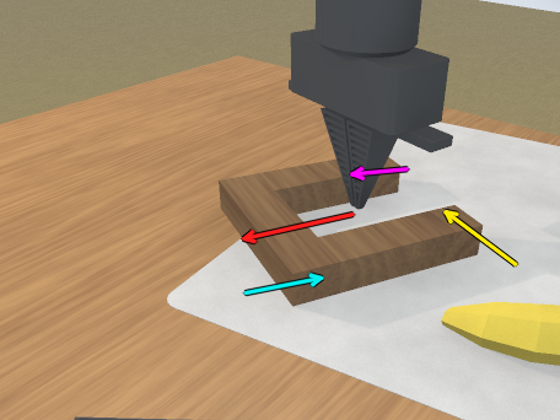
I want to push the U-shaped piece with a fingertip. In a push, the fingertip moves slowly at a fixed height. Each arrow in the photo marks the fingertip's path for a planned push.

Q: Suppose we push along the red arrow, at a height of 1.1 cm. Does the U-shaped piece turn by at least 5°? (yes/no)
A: no
